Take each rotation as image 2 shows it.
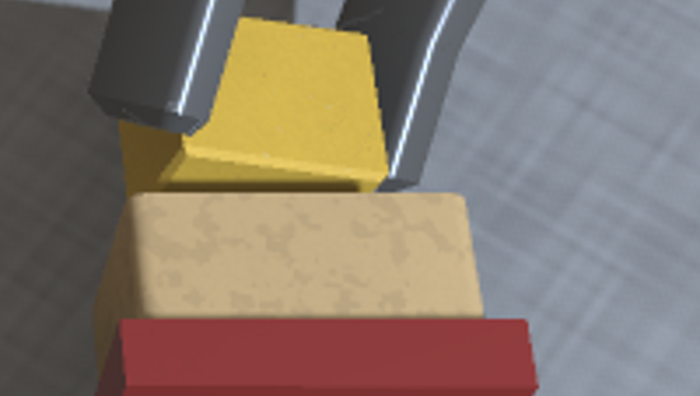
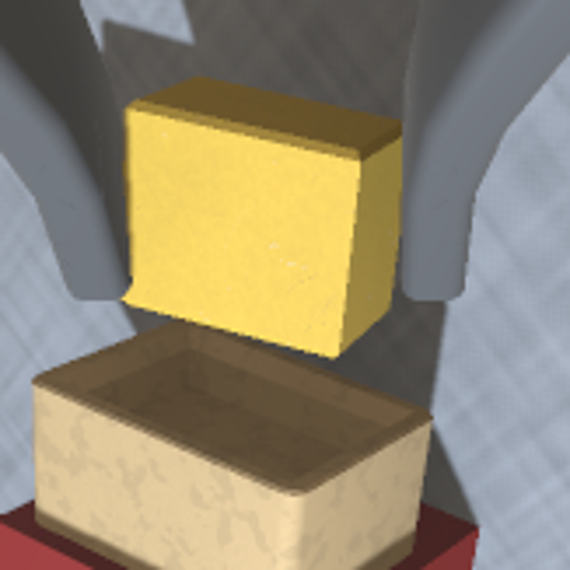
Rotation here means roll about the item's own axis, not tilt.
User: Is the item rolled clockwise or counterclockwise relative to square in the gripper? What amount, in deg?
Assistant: Clockwise, 20.4 degrees
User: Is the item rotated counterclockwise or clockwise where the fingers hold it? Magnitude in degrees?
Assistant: Clockwise, 20.4 degrees
